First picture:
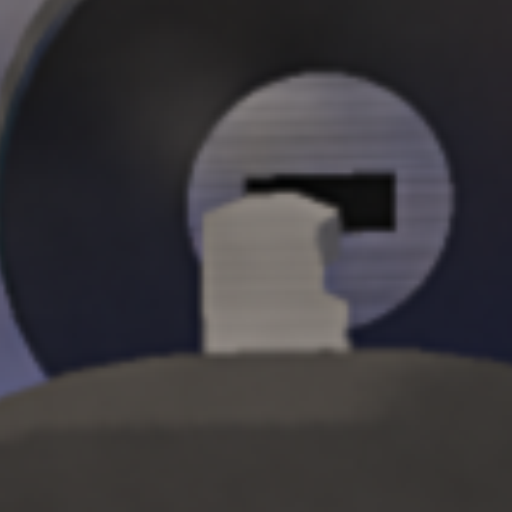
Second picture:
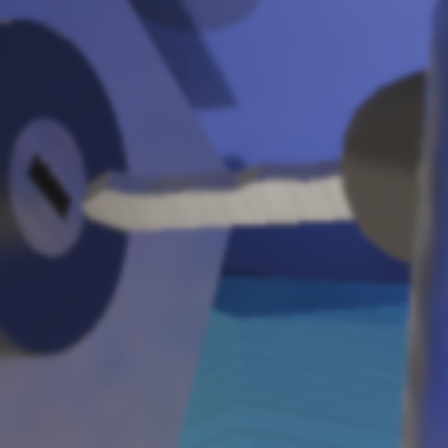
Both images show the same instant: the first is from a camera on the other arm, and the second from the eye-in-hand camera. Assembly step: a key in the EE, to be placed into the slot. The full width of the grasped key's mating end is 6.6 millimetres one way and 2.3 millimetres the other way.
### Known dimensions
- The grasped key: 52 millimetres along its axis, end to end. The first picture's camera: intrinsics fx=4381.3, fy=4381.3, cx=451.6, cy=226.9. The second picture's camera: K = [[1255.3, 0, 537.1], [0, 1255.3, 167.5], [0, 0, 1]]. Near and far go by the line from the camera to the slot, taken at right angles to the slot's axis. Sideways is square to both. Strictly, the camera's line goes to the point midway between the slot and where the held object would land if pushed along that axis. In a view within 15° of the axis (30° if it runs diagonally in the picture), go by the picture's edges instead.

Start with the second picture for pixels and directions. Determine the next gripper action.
Tilt the key's tail end 6 degrees towards the camera, pivoting on its tip. Move the key 1.7 mm up in the image and 1.9 mm towards the camera. Then push it straight in.

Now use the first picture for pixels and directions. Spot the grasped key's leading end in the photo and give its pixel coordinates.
(273, 217)

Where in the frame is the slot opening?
(320, 203)

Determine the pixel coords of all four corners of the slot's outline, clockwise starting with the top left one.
(242, 175), (397, 171), (396, 231), (243, 236)

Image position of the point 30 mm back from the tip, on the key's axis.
(288, 430)

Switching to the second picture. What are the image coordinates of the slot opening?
(49, 186)

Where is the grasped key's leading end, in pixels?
(88, 201)

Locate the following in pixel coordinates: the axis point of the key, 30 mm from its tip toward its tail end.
(406, 183)

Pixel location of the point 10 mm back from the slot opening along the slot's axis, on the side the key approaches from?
(150, 178)

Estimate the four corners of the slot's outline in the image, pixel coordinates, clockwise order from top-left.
(35, 148), (72, 198), (63, 223), (25, 174)

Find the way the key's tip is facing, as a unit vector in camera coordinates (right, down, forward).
[-1.00, 0.06, 0.07]

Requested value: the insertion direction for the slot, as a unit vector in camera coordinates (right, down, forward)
[-0.98, 0.08, 0.17]

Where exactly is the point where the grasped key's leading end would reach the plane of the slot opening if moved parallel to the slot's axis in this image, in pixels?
(62, 203)

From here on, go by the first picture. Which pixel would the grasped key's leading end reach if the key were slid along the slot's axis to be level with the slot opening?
(267, 203)
